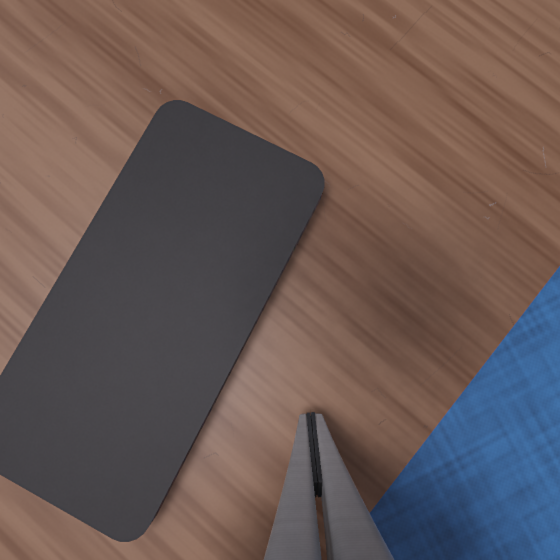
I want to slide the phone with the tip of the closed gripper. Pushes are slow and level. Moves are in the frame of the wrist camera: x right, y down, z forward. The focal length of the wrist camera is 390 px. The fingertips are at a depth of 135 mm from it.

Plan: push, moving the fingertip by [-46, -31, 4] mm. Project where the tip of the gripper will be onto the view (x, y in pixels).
[180, 327]

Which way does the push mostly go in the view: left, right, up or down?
left

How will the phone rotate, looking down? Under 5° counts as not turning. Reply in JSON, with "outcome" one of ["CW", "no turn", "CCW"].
{"outcome": "no turn"}
